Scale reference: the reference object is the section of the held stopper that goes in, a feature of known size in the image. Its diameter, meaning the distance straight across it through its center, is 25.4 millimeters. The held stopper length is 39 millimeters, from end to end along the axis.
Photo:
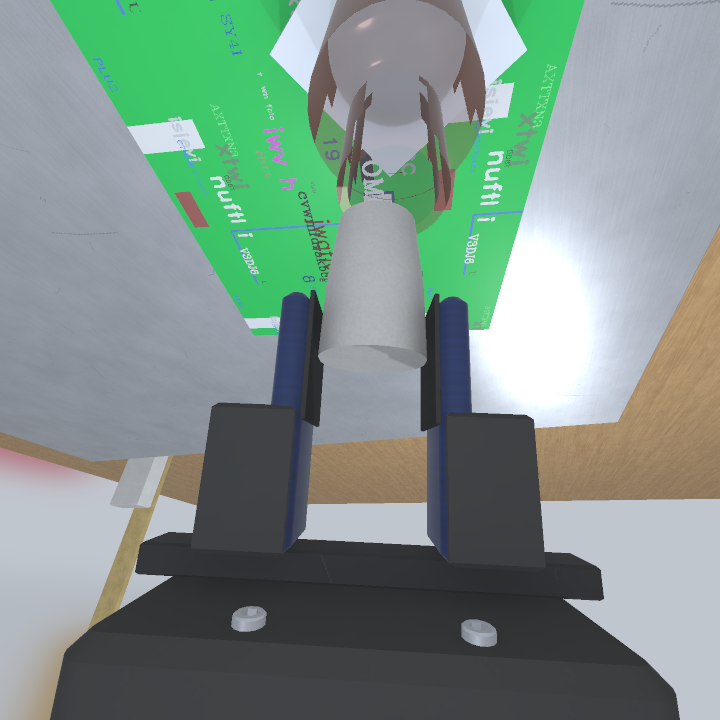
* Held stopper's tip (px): (376, 226)
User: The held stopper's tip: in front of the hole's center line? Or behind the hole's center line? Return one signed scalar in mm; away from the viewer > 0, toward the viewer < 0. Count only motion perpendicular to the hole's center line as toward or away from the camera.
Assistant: 2.5
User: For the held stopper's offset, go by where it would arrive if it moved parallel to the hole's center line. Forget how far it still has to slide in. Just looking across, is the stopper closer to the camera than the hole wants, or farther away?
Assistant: farther away
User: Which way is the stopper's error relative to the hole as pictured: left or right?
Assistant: Left
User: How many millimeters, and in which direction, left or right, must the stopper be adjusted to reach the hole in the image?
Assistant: 4.1 mm, right
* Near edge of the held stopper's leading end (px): (377, 200)
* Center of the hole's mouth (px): (393, 193)
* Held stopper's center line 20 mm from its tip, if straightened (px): (374, 277)
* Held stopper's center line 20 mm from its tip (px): (374, 292)
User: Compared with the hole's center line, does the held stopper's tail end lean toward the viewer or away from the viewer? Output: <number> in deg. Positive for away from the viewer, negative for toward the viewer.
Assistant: 18
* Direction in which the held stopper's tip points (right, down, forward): [0.04, -0.97, 0.26]
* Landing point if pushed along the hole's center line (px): (378, 200)
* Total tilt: 18°
